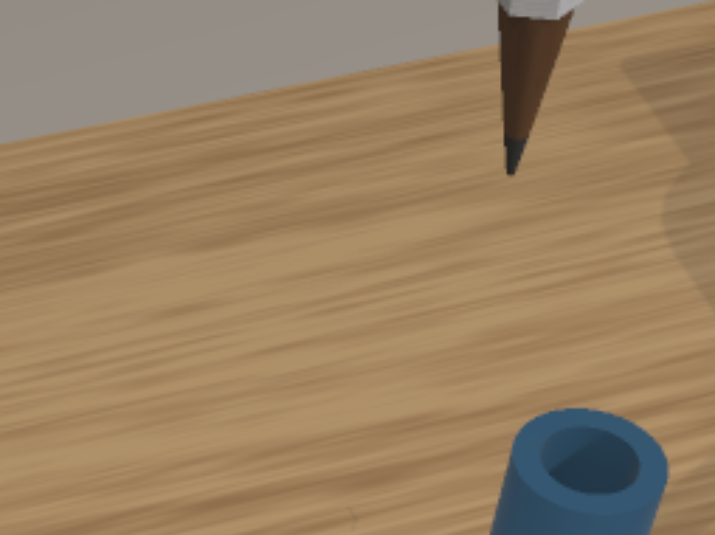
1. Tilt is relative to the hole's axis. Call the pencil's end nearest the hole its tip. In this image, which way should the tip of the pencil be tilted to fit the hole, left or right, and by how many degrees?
Left, 3 degrees
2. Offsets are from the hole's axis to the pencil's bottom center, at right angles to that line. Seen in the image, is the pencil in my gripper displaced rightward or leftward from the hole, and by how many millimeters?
Leftward, 13.9 mm
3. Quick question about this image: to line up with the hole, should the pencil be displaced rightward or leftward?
It should be displaced rightward.
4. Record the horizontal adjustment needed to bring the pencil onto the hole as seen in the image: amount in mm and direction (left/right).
13.9 mm right
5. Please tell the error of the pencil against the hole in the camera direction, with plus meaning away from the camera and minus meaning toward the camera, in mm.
+25.5 mm
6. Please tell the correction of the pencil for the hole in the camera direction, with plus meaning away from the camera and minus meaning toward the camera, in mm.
-25.5 mm
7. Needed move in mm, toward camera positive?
25.5 mm
